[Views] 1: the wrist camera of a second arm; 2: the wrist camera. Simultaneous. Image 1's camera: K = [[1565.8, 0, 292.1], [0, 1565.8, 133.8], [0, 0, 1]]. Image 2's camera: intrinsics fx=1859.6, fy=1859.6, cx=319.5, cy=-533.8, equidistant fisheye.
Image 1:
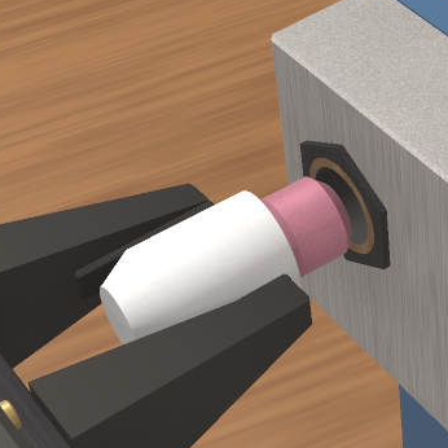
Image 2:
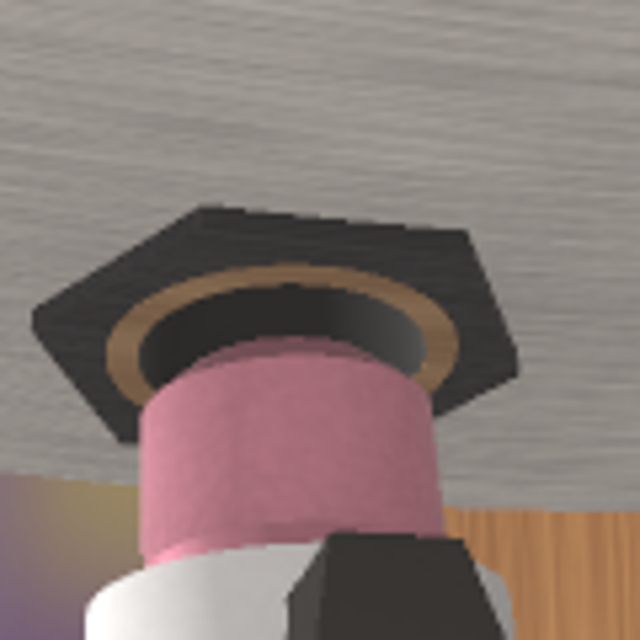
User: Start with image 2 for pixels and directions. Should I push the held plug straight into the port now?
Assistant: No. Swing the held plug's rear end 3° towards the camera, pivoting on its leading end. Then guide it straight in.
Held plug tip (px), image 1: (334, 210)
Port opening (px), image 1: (341, 206)
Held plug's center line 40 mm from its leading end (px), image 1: (140, 312)
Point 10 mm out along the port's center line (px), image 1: (296, 231)
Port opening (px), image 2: (282, 358)
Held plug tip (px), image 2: (284, 382)
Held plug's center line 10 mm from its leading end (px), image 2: (294, 547)
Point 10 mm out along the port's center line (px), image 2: (289, 517)
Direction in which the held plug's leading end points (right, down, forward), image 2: [-0.06, -0.57, 0.82]
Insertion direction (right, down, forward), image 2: [-0.05, -0.53, 0.85]
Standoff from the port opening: 2 mm
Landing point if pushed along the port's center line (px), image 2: (283, 358)
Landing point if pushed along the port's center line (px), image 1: (341, 206)
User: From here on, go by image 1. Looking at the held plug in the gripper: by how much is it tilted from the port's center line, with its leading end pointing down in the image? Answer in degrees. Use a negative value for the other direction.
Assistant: 1
